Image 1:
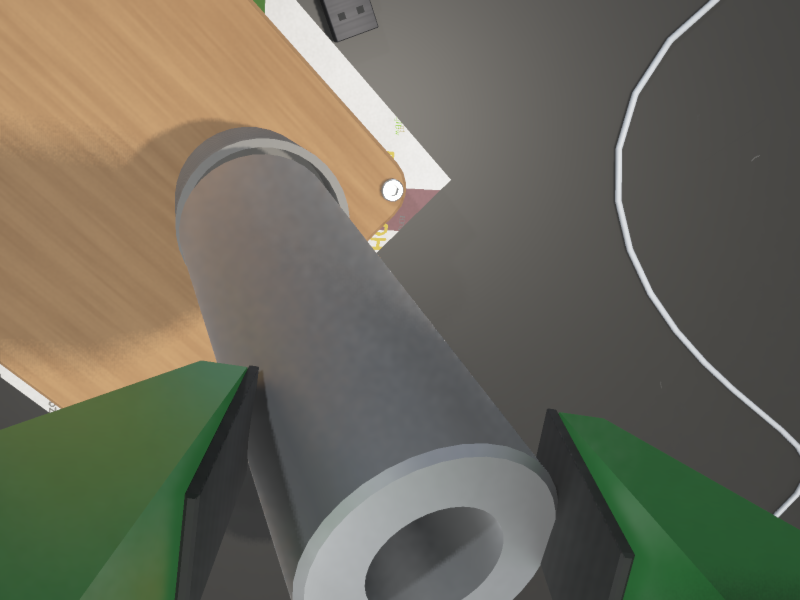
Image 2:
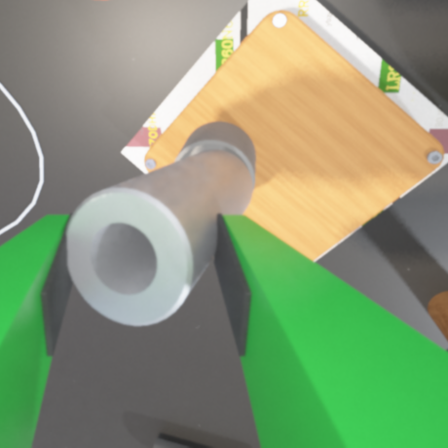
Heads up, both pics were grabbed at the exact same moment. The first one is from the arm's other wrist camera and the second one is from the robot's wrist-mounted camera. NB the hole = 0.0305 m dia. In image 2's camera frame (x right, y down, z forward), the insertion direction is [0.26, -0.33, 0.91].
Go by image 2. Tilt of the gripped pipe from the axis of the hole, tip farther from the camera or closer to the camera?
Farther
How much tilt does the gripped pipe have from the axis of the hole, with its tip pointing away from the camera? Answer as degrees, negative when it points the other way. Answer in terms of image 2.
10
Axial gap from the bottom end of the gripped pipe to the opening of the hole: 5.4 mm
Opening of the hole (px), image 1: (265, 226)
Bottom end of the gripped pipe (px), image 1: (259, 229)
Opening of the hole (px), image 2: (211, 180)
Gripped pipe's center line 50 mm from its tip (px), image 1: (338, 379)
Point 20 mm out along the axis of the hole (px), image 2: (205, 201)
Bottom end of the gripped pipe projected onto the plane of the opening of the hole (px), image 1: (256, 223)
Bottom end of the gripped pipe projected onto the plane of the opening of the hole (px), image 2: (216, 181)
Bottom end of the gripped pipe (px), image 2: (214, 186)
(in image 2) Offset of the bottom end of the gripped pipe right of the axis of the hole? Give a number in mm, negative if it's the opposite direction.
1.8
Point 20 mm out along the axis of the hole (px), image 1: (278, 249)
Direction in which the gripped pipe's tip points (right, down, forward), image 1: [-0.35, -0.48, 0.80]
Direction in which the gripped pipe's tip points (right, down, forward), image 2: [0.38, -0.11, 0.92]
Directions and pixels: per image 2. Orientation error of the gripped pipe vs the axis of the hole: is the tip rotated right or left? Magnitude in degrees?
Right, 10°
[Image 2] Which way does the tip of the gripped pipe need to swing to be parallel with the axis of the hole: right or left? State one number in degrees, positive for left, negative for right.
10
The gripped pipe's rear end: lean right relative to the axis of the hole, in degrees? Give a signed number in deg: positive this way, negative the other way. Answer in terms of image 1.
6
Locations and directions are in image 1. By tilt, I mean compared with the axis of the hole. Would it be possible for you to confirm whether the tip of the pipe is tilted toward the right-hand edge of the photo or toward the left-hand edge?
It is tilted toward the left-hand edge.
